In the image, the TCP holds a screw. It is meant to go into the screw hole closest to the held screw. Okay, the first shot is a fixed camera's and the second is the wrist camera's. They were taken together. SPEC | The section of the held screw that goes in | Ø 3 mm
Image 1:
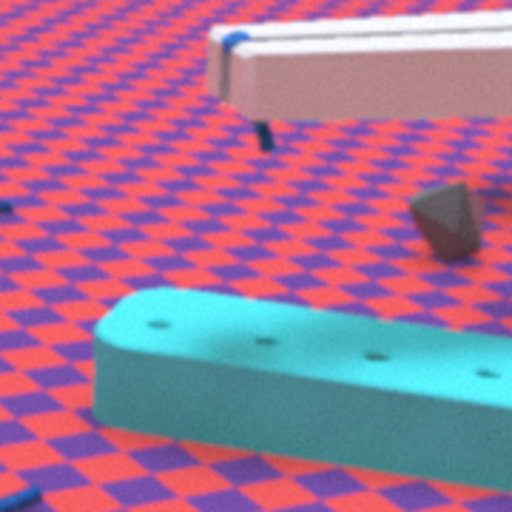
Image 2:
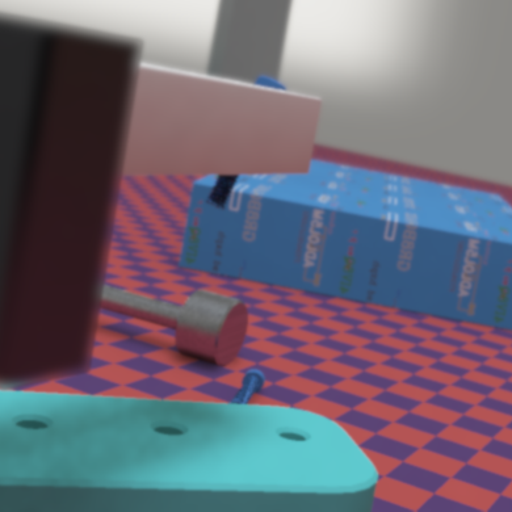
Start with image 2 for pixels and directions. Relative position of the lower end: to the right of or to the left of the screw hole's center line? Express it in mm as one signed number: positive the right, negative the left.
0.9
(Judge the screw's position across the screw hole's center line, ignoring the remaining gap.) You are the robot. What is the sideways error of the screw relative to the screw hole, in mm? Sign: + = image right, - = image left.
+0.9 mm
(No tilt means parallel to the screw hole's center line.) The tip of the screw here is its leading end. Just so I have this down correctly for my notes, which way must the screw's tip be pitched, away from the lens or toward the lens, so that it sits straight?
Away
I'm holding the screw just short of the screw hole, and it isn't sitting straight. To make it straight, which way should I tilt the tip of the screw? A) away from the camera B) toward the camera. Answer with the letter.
A
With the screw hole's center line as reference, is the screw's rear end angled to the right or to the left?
right
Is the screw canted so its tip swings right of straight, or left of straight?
Left
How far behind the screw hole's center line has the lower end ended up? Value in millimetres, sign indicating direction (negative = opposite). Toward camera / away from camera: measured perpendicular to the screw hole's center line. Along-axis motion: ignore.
1.5
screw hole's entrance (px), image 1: (267, 339)
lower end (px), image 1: (269, 150)
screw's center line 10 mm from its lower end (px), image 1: (251, 91)
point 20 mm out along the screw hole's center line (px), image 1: (274, 223)
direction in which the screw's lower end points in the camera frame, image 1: [0.25, 0.86, 0.43]
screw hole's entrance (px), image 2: (169, 427)
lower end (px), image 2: (214, 205)
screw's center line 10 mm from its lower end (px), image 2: (244, 141)
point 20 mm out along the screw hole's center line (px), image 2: (192, 291)
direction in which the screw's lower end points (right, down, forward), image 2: [-0.41, 0.90, -0.15]
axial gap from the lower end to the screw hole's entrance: 32.2 mm
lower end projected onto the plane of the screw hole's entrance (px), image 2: (176, 424)
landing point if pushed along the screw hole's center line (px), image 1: (257, 340)
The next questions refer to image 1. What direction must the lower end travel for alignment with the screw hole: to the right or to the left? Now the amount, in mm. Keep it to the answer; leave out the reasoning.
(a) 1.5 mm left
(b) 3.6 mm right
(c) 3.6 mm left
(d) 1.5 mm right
d
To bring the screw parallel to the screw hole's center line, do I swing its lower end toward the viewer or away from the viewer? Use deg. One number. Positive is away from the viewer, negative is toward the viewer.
-4
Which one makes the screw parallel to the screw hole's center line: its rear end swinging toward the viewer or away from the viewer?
away
